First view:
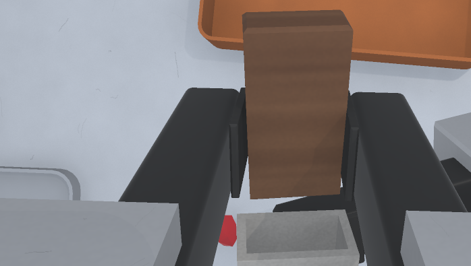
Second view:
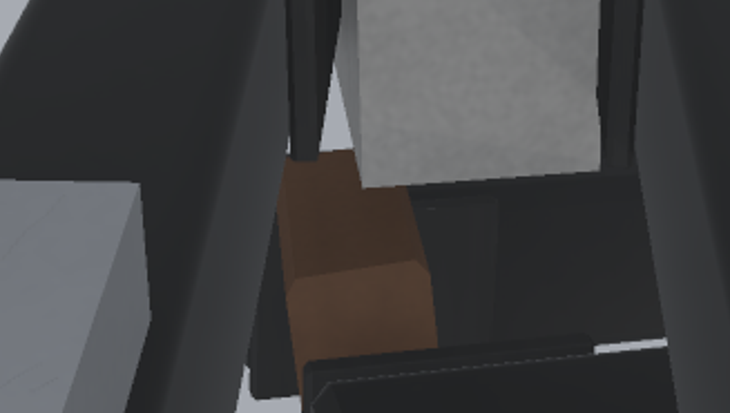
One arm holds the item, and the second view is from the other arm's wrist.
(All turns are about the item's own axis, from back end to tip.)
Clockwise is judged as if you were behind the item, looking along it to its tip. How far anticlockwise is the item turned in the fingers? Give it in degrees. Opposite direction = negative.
7

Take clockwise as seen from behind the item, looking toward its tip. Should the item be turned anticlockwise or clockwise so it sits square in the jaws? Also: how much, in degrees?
Clockwise, 7°

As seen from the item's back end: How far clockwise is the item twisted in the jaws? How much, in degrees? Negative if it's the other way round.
-7

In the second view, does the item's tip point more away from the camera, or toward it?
Toward

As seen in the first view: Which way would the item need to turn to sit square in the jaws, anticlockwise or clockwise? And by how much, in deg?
Clockwise, 7°
